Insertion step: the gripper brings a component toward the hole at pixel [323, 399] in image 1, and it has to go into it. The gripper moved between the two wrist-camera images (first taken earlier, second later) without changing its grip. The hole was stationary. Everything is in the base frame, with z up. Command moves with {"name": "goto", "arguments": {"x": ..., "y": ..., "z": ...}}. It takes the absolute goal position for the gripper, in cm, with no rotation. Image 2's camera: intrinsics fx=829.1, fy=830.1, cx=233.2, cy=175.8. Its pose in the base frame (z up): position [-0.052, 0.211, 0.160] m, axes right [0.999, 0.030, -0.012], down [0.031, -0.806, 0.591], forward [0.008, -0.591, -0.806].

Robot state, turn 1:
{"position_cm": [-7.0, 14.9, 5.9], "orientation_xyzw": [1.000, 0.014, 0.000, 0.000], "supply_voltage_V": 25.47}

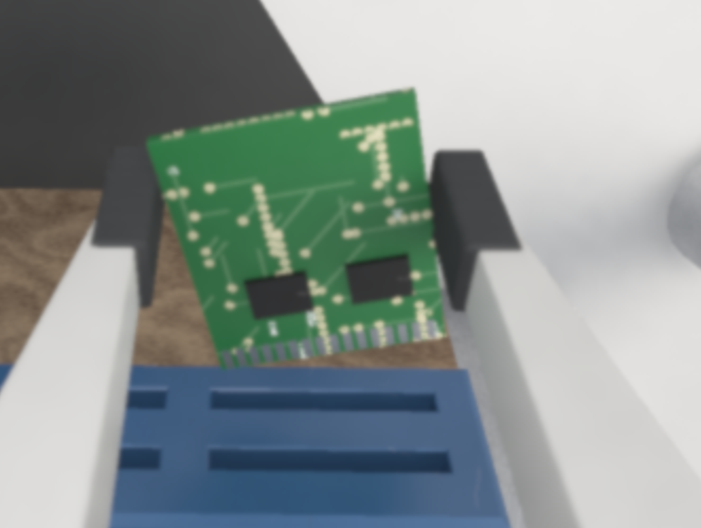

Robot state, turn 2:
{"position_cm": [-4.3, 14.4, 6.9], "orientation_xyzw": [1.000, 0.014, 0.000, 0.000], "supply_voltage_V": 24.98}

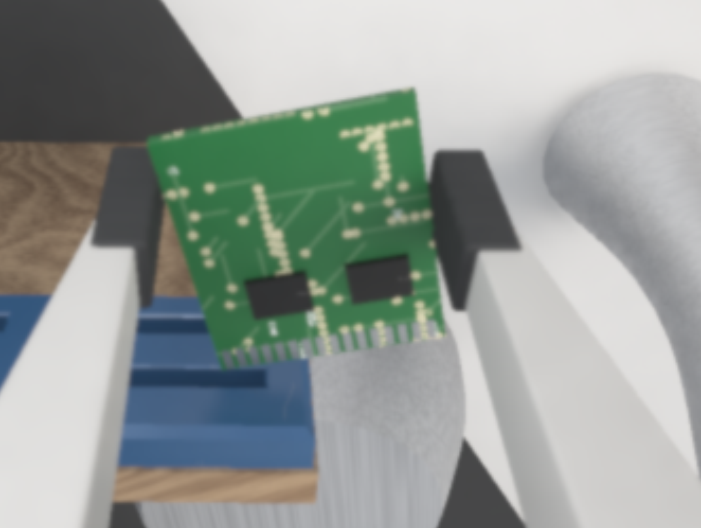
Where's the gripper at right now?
[-4.3, 14.4, 6.9]
